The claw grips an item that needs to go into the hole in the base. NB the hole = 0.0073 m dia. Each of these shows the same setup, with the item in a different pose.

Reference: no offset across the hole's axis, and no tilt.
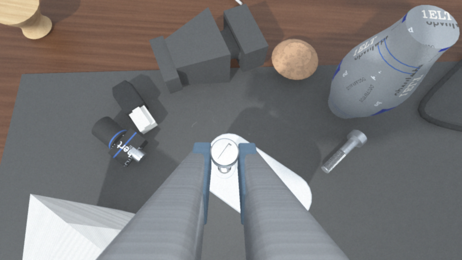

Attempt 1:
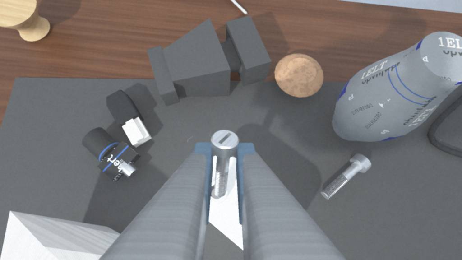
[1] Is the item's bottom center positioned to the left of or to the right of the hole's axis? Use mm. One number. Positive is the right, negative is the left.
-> 1.6
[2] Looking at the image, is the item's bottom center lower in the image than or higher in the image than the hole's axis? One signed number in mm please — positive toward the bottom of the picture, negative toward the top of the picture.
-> 0.6
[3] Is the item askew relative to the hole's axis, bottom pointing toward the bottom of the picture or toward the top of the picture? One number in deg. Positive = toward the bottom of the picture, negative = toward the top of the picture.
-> 33
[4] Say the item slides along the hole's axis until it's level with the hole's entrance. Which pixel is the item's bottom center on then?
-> [220, 192]
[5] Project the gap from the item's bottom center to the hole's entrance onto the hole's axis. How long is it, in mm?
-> Hard to tell from nearly end-on: roughly 0 to 10 mm. A look from the side would help.

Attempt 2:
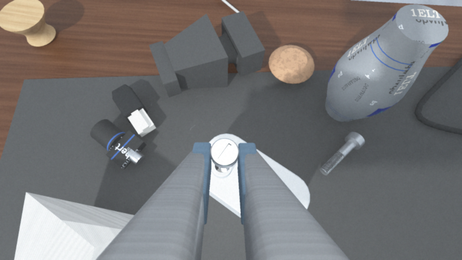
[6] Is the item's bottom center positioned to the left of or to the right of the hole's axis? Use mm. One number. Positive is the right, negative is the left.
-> 1.5
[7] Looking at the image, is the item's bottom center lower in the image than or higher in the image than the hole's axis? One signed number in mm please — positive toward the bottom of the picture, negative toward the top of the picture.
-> 0.7
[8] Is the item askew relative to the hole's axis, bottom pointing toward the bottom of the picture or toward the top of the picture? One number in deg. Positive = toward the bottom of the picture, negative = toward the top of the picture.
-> -4
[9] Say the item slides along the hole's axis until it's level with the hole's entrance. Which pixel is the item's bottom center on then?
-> [224, 166]
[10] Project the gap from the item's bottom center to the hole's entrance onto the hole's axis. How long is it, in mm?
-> Hard to tell from nearly end-on: roughly 0 to 10 mm. A look from the side would help.

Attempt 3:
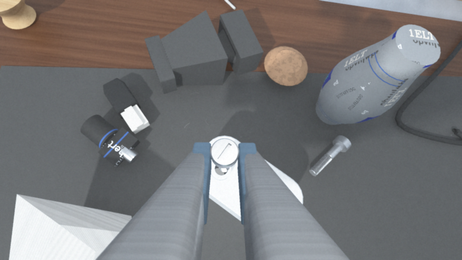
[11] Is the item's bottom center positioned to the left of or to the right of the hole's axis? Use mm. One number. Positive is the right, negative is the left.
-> 1.2
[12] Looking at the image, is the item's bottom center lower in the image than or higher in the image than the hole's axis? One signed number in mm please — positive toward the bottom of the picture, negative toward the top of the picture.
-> -0.5
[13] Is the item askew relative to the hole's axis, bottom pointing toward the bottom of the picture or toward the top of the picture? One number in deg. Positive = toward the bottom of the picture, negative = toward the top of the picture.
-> 0
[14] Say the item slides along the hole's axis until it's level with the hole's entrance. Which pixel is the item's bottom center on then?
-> [223, 167]
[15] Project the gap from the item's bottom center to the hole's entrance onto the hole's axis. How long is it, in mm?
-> Hard to tell from nearly end-on: roughly 0 to 14 mm. A look from the side would help.

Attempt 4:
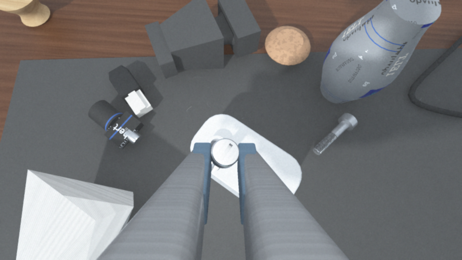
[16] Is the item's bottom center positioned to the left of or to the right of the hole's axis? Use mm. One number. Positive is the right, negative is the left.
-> -0.8
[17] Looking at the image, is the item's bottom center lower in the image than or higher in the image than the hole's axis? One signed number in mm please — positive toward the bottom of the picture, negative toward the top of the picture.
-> 11.9
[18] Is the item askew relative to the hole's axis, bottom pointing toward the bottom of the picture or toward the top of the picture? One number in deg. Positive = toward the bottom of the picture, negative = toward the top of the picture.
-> 0
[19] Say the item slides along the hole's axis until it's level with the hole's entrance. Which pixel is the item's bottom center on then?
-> [214, 166]
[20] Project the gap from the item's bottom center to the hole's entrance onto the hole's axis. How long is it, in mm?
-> Hard to tell from nearly end-on: roughly 0 to 11 mm. A look from the side would help.

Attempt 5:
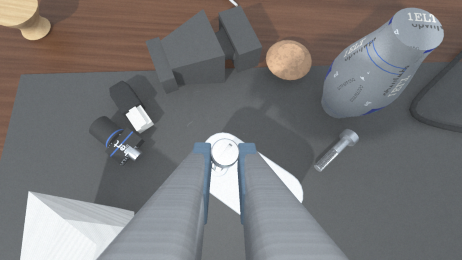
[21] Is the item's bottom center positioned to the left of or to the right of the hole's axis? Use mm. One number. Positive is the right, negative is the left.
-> 0.2
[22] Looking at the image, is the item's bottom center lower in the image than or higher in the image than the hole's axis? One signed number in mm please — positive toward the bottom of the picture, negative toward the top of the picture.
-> 1.3
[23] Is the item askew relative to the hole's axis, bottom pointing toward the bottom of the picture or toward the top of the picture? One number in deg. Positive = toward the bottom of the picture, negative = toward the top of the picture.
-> -1
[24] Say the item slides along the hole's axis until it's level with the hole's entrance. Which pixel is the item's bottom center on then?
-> [218, 167]
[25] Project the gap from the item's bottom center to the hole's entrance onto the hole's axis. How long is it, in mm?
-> Hard to tell from nearly end-on: roughly 0 to 14 mm. A look from the side would help.

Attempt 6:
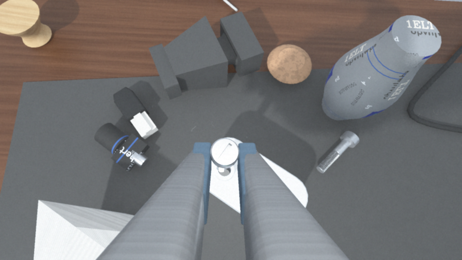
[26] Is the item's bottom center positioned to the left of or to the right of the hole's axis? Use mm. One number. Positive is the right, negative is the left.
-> -1.7
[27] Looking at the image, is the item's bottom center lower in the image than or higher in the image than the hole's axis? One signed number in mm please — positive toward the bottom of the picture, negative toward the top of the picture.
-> -0.5
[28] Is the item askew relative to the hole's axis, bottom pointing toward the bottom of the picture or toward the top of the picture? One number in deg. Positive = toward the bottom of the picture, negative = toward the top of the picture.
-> 0
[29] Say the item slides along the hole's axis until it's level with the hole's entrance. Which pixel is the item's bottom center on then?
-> [221, 168]
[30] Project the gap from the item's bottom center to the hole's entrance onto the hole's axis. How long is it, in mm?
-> Hard to tell from nearly end-on: roughly 3 to 18 mm. A look from the side would help.
